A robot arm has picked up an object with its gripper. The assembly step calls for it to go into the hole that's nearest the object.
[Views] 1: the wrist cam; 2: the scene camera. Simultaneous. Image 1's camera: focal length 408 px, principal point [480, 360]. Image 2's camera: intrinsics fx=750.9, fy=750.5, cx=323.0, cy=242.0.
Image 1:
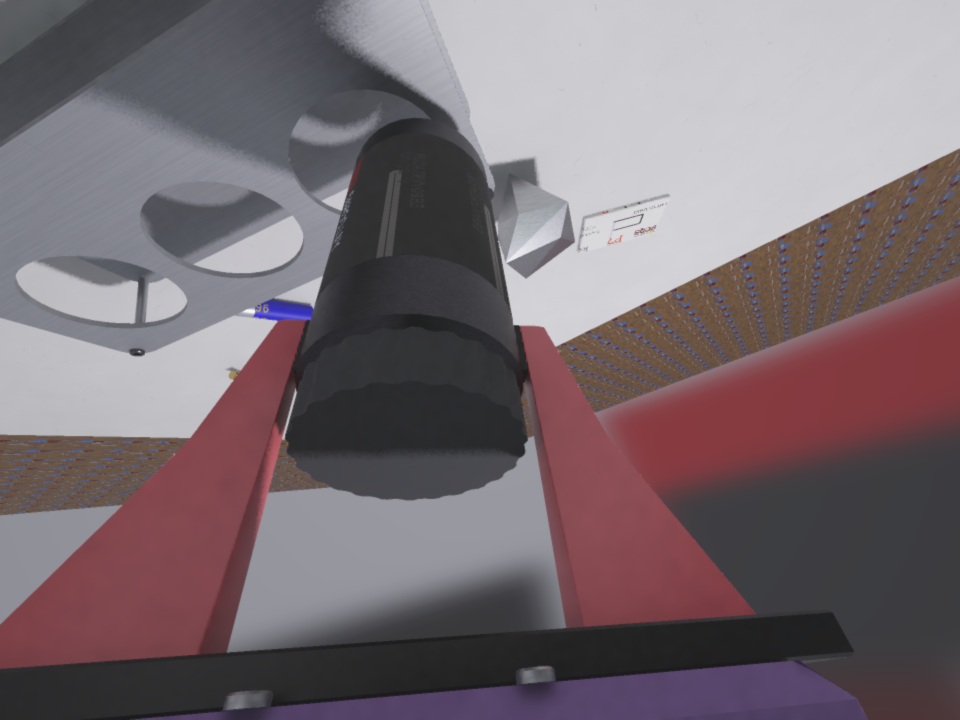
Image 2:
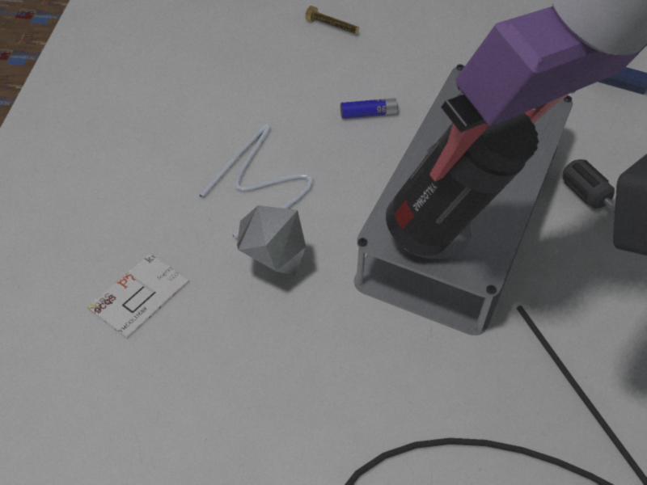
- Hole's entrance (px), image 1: [371, 165]
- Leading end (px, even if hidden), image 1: [422, 187]
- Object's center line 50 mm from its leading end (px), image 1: [418, 268]
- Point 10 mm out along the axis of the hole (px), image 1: [375, 184]
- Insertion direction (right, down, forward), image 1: [-0.23, -0.90, 0.37]
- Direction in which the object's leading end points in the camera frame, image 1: [-0.07, -0.75, 0.65]
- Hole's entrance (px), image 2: [431, 226]
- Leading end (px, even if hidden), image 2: [416, 226]
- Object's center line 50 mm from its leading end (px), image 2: [452, 185]
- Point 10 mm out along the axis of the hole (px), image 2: [433, 217]
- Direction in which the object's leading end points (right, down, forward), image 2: [-0.34, 0.49, 0.80]
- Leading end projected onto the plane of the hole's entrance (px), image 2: [414, 238]
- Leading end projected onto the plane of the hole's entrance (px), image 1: [415, 160]

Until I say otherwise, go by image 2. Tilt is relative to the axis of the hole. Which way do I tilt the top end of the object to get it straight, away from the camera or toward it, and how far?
Away from the camera, 2.3 degrees

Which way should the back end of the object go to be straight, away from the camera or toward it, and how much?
Away from the camera, 2.3 degrees.

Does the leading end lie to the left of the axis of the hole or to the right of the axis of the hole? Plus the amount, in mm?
Left, 9.9 mm

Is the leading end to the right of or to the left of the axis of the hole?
Left

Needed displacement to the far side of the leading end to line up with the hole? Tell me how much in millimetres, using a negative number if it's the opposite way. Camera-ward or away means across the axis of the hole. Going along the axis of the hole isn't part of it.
13.7

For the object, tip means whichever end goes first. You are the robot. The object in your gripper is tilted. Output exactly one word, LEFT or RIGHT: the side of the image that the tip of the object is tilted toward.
LEFT

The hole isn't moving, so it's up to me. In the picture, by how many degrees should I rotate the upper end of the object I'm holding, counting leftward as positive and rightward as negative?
20.3°

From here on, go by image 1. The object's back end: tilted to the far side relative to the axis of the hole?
No
